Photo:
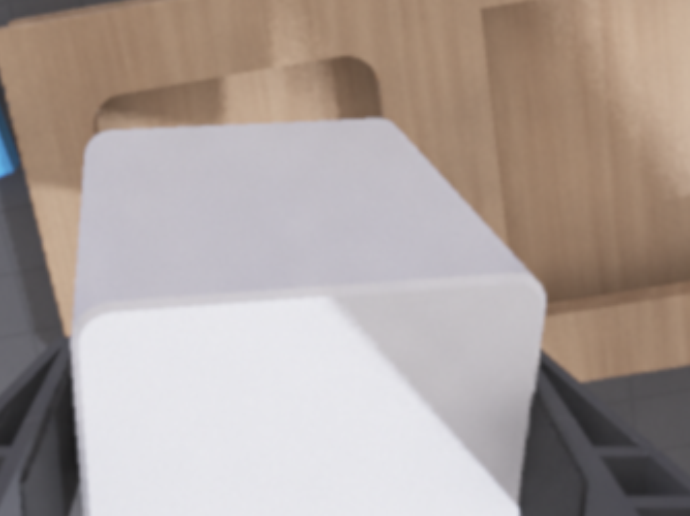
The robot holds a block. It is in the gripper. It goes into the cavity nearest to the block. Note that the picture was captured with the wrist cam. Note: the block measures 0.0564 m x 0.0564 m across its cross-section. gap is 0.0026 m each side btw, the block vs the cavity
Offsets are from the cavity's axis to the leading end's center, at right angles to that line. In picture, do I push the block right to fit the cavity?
Yes
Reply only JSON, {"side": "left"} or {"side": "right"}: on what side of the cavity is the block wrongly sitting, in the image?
{"side": "left"}
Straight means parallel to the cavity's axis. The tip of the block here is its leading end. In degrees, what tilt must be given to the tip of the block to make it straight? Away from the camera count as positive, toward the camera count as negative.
+5°
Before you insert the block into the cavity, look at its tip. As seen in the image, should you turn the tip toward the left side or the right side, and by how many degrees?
The right side, 9 degrees
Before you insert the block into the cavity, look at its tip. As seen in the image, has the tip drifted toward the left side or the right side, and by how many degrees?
The left side, 9 degrees
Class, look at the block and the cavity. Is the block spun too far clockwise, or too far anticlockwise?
clockwise
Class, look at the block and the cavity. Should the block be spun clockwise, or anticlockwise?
anticlockwise
